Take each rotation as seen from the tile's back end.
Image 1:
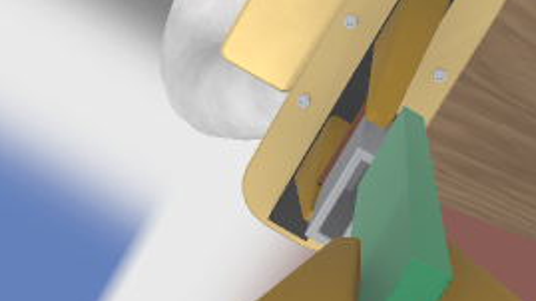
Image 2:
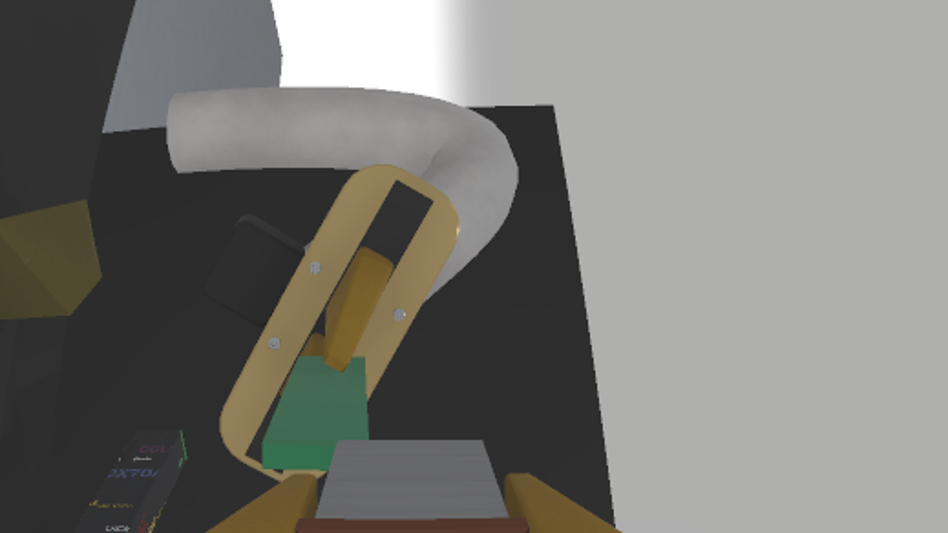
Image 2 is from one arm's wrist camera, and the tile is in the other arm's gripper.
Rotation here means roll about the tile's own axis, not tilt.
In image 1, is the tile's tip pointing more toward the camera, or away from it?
away

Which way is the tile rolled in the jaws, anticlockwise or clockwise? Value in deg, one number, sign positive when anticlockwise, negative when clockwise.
-28
